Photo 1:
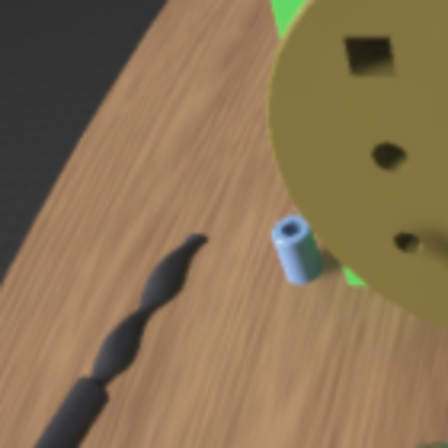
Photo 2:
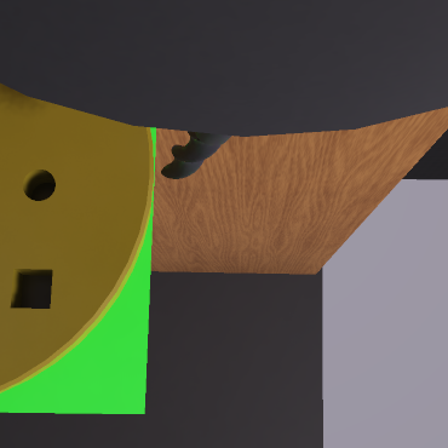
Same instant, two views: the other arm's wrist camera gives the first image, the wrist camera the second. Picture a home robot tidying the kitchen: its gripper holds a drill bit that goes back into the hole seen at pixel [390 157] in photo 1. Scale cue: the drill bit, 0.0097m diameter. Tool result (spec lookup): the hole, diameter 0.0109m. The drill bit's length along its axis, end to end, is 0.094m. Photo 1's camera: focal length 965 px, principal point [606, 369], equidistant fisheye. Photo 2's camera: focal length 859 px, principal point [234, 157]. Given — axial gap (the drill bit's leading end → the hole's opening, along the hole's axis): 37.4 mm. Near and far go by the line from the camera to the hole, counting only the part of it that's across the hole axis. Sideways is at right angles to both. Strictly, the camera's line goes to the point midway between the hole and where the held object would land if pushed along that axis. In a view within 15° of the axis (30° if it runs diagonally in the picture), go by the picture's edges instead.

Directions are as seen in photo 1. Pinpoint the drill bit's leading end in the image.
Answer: [197, 239]
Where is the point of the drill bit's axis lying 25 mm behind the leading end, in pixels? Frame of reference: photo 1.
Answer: [149, 307]
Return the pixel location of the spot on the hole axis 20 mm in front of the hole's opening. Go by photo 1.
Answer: [368, 206]
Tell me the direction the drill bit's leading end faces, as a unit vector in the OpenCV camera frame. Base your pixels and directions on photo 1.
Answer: [0.28, -0.76, 0.58]
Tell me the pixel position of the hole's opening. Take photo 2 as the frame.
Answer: [39, 185]
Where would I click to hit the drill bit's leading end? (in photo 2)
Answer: [176, 168]
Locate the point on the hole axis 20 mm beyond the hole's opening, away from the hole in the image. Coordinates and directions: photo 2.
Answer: [31, 172]
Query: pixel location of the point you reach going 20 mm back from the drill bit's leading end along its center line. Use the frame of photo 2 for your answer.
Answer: [188, 154]
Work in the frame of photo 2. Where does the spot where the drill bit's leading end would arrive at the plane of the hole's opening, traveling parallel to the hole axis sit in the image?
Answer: [172, 191]
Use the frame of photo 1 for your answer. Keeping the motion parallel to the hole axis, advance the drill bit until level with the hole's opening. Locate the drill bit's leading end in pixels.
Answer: [248, 148]
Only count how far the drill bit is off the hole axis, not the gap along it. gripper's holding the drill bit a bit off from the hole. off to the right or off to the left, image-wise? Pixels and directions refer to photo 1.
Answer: to the left
